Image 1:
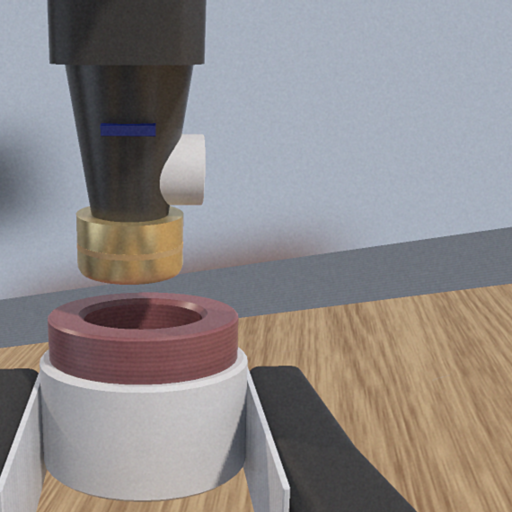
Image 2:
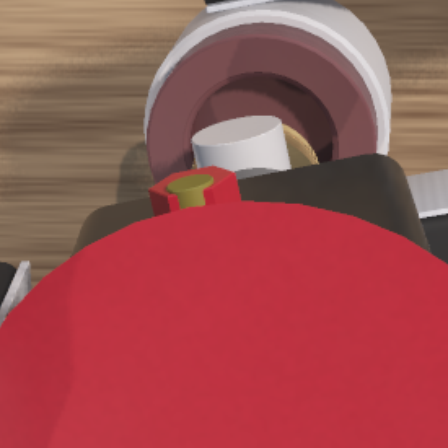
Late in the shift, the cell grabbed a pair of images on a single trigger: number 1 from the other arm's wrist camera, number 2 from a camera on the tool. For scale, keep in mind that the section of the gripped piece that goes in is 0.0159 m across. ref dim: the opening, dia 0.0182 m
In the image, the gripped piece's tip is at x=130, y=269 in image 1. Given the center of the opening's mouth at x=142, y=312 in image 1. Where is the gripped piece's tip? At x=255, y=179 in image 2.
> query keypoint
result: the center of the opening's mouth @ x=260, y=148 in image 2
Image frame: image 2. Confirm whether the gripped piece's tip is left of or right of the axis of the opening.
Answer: right
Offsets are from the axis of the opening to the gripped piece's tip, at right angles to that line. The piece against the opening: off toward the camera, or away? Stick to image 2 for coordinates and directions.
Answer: away
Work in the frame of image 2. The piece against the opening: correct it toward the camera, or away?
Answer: toward the camera
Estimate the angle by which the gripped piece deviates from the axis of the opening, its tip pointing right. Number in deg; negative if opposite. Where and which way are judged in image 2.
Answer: -5
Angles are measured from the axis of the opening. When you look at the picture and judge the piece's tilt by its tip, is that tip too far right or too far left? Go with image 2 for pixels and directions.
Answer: The tip is too far left.
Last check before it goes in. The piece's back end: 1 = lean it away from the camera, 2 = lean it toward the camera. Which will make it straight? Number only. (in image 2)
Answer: 1
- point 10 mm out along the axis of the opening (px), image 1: x=142, y=248
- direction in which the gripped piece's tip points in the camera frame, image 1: [0.00, 0.94, 0.35]
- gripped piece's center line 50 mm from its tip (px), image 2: x=254, y=345
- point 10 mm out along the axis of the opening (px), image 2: x=252, y=173
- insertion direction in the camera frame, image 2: [0.10, -0.33, 0.94]
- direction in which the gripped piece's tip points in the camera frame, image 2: [0.00, -0.30, 0.95]
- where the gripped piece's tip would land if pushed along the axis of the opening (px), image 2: x=261, y=162
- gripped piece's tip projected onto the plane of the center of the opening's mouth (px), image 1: x=130, y=312
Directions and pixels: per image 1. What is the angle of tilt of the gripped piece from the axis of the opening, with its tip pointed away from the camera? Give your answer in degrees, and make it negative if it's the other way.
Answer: 6
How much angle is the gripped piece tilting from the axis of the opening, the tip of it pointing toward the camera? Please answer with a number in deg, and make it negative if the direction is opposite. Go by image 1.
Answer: -6
